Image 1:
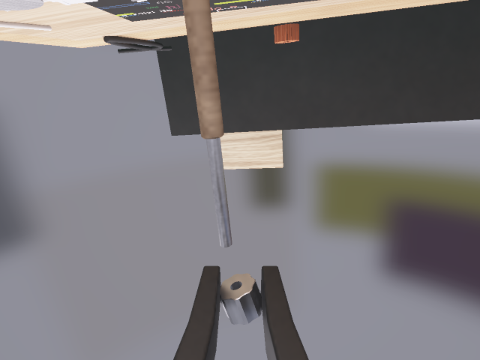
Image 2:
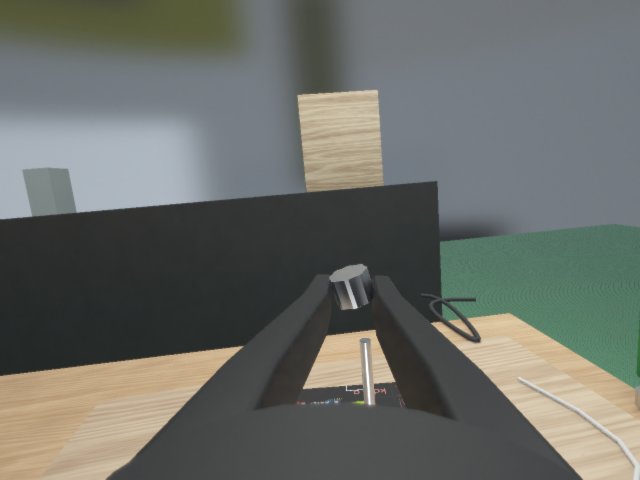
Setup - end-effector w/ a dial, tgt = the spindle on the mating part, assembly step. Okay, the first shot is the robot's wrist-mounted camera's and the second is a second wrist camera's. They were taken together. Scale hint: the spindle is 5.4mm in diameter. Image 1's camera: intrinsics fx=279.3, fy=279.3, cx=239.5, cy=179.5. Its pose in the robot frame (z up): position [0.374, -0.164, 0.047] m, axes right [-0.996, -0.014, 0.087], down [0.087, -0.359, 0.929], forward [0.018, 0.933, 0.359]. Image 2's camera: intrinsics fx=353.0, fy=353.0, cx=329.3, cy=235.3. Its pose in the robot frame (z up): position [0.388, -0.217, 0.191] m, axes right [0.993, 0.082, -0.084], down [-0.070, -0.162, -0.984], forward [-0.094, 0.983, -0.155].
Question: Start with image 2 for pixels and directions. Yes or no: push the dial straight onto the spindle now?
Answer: No. Tilt the dial's back end 13.4° right and 4.8° away from the camera, pivoting on its leading end. Shift the dial 2.5 mm right and 2.4 mm away from the camera. Then slide it straight on.

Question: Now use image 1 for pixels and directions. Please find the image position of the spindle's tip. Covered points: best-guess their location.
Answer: [226, 243]

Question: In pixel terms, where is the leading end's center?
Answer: [236, 285]

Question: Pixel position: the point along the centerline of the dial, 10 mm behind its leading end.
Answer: [243, 303]

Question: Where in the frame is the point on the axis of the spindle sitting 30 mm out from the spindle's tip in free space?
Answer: [232, 297]

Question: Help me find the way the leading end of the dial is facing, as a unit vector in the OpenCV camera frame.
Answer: [-0.31, -0.91, -0.26]

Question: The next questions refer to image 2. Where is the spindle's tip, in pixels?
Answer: [365, 340]

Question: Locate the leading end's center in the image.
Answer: [356, 299]

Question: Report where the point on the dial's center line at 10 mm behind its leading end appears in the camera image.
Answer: [349, 280]

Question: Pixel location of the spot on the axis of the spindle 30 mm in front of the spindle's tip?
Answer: [360, 278]

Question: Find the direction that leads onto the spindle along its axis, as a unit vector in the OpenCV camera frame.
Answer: [0.08, 0.98, 0.16]

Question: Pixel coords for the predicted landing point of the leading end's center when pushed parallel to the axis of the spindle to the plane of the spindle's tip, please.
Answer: [359, 342]

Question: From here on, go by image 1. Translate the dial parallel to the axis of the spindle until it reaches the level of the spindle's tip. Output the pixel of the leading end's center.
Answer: [231, 246]
